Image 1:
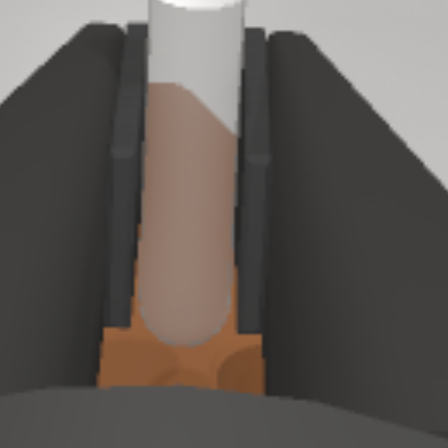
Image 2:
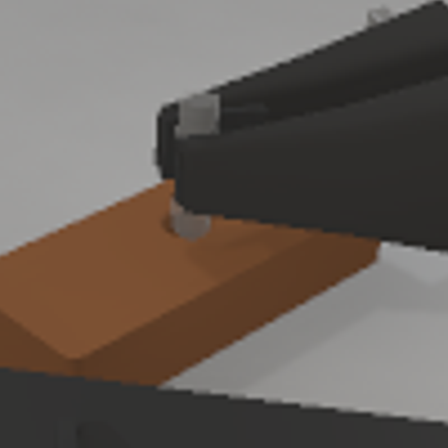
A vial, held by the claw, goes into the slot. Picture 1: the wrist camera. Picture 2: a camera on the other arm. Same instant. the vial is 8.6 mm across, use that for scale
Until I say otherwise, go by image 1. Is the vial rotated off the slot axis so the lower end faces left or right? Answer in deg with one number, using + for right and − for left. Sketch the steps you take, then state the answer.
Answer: Lower end at (182, 336)
30 mm back along its center line: (195, 41)
If it were straight, that would be at (194, 41)
The difference has a component of 0.6 px right
At about 11.22 px/mm, that's 0.6 / 11.22 = 0.1 mm
Its back end leans asin(0.1 / 30) = 0° that way
=> 0
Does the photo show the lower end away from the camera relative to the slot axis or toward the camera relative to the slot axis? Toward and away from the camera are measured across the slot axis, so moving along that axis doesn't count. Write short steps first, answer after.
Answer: Image 1: lower end at (182, 336), slot at (277, 374)
Image 2: lower end at (190, 235), slot at (185, 222)
Let g be the gap along the axis, d the offset away from image 1's camera, and s the offset to the right in image 1
s ≈ -8.9 mm
In image 1 it looks 2.4 mm out along the axis: 0.8 g + 0.6 d + 0.02 s = 2.4
In image 2 it looks 1.2 mm across the axis (right is positive): -0.95 d - 0.31 s = 1.2
Solving: g = 2.0 mm, d = 1.6 mm
=> away
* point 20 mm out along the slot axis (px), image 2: (190, 148)
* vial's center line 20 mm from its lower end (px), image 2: (195, 159)
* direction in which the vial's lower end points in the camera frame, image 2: [0.01, 0.88, 0.47]
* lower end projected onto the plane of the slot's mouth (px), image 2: (189, 243)
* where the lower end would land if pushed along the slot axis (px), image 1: (182, 356)
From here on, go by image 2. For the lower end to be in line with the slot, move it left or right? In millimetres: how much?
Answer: 1.2 mm left
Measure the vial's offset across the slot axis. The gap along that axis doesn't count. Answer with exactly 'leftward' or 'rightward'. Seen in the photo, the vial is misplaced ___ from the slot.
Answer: rightward
